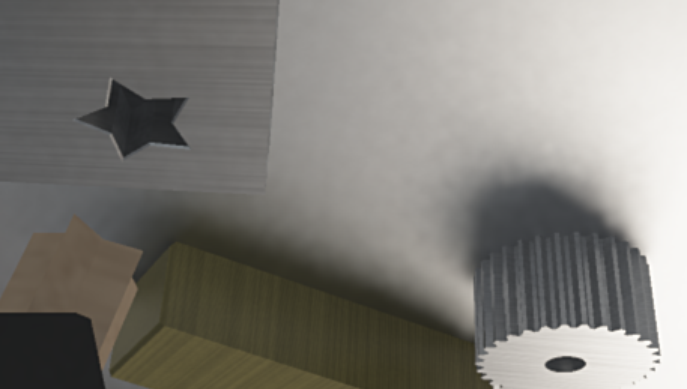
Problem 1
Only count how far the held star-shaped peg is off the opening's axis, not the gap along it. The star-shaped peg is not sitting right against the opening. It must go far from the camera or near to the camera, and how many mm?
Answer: Near to the camera, by 3.7 mm.

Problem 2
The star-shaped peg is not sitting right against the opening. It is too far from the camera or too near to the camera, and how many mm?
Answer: Too far from the camera, by 3.7 mm.

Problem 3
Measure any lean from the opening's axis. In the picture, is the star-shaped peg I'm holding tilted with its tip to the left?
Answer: No

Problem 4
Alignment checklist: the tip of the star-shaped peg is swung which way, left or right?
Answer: right

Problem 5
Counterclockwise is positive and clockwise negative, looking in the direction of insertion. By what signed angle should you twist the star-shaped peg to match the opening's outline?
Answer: +8.6°

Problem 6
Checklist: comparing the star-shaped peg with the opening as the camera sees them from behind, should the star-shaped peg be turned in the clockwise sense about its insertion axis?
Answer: No

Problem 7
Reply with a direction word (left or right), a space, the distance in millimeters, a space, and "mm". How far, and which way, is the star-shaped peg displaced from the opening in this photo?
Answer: left 2.6 mm

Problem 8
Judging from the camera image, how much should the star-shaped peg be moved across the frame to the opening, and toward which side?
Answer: 2.6 mm toward the right

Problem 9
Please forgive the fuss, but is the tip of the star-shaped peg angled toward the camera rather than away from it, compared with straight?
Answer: Yes
